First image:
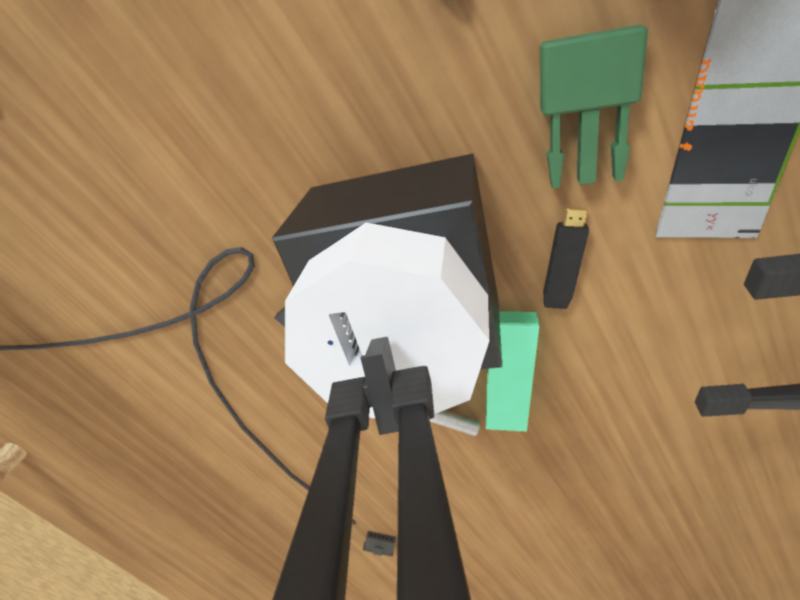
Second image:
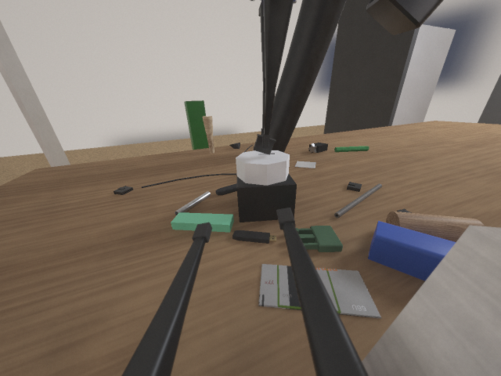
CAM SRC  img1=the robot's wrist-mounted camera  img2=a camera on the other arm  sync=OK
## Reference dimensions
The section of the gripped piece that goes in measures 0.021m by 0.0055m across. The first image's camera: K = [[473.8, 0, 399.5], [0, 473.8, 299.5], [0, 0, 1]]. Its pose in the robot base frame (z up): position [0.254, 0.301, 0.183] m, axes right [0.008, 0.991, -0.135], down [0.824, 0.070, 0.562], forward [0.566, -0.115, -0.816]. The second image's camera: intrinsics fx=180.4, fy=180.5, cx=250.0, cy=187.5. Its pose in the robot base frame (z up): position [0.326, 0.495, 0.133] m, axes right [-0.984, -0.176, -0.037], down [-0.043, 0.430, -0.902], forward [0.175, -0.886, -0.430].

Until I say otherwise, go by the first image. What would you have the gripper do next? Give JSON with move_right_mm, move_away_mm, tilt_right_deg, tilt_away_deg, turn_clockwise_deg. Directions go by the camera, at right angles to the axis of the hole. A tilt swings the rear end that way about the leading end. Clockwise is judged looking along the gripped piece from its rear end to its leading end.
{"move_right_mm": -14.1, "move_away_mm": -1.7, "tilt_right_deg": 2, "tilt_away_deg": 22, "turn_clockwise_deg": 0}
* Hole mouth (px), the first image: (347, 340)
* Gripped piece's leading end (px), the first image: (386, 369)
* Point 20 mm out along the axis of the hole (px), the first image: (331, 386)
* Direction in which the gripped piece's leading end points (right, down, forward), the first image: [0.06, -0.23, 0.97]
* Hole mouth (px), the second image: (266, 153)
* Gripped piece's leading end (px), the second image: (261, 151)
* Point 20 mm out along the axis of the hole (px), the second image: (266, 137)
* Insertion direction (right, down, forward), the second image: [0.04, 0.90, 0.43]
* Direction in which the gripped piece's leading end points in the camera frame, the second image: [-0.31, 0.79, 0.52]
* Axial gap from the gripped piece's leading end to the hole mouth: 6.1 mm
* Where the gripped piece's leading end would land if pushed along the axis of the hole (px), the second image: (261, 156)
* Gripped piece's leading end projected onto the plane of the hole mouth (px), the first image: (389, 356)
